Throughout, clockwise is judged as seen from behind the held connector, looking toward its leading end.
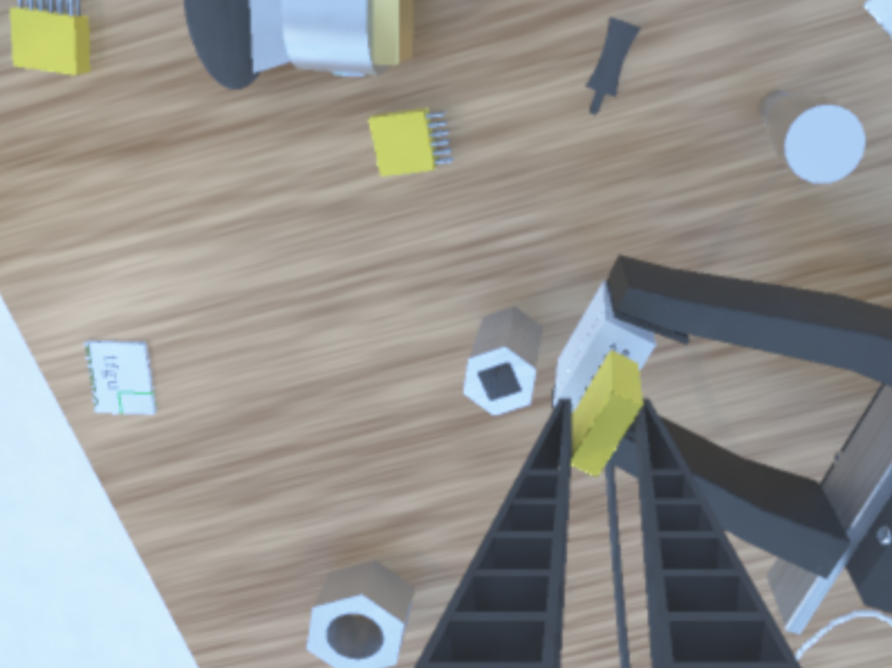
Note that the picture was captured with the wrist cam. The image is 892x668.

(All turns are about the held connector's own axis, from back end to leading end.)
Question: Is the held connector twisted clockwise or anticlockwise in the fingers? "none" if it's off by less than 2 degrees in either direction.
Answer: clockwise
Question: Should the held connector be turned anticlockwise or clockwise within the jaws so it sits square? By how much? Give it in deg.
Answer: 28 degrees anticlockwise
